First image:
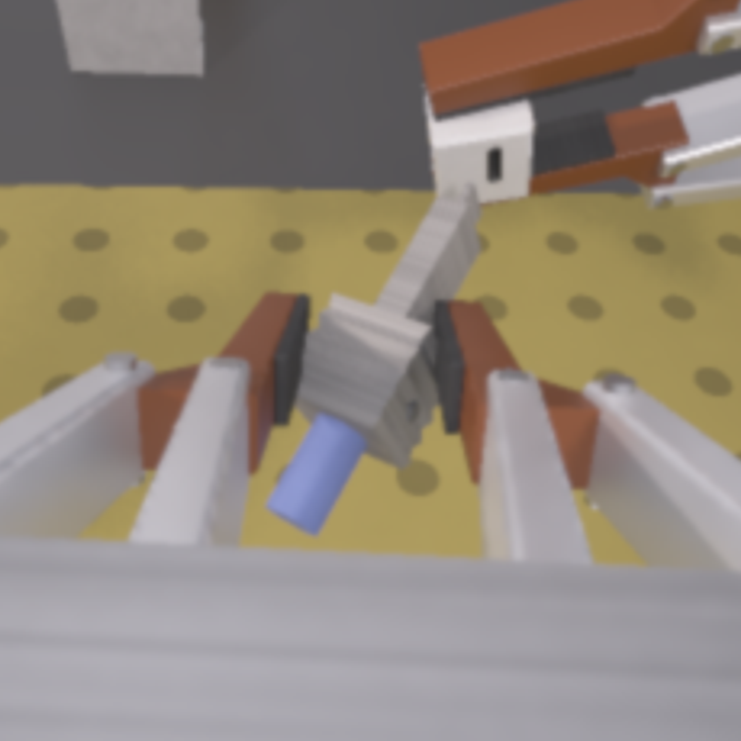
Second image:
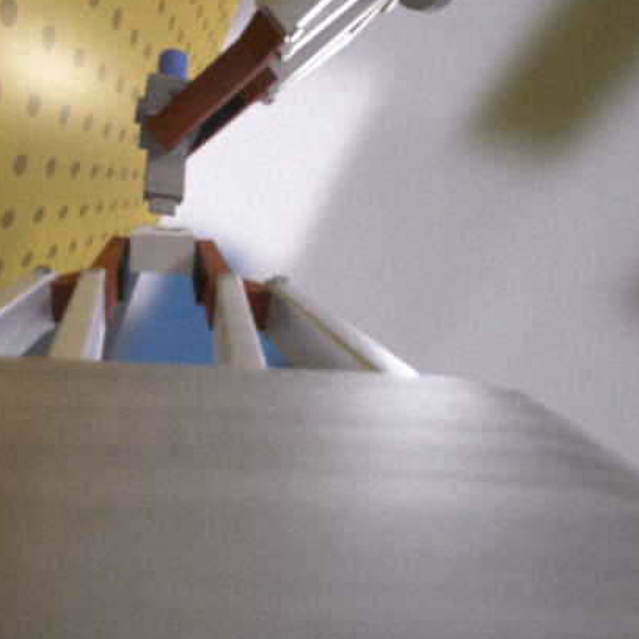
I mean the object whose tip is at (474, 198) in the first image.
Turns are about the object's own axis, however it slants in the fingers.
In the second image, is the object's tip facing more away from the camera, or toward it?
Toward
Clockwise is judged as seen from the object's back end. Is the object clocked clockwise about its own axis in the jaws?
No
